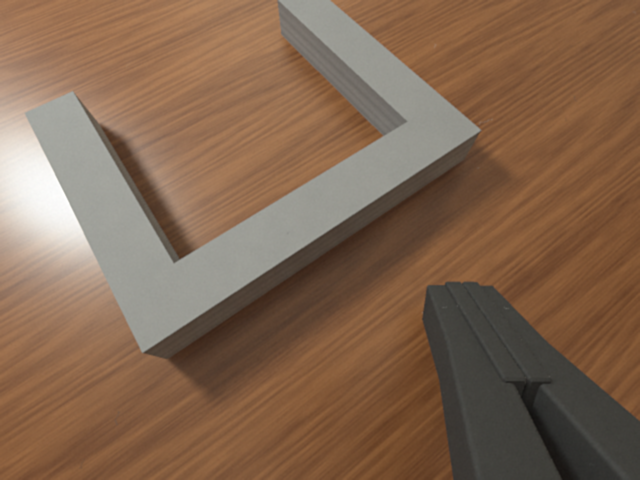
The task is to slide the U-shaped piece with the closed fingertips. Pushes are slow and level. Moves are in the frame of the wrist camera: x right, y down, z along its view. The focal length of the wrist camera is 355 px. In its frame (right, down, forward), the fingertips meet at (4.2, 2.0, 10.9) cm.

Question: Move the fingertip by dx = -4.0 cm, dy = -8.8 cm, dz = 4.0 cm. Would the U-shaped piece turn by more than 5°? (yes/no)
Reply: yes
